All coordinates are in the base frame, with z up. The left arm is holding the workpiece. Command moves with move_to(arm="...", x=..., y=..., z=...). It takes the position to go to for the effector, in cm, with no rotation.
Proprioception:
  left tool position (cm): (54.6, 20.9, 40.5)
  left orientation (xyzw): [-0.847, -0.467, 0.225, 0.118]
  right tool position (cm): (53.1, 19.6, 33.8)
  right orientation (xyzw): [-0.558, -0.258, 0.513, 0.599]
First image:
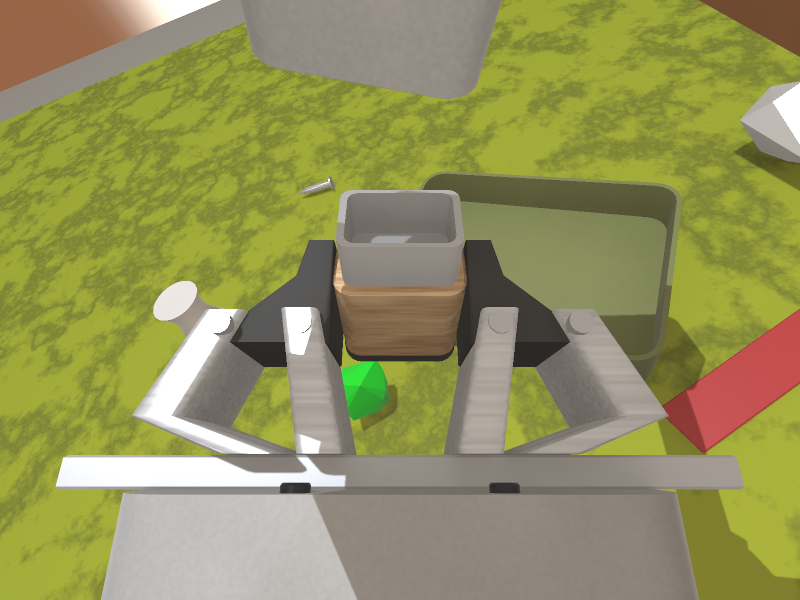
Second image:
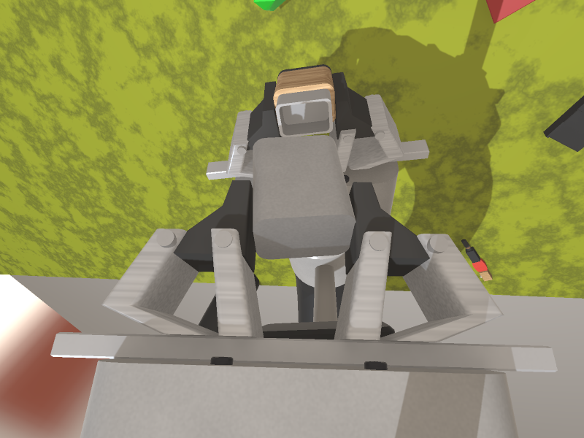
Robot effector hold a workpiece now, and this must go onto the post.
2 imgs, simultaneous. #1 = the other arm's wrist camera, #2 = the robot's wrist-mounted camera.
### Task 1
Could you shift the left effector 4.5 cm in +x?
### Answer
move_to(arm="left", x=59.1, y=20.9, z=40.5)
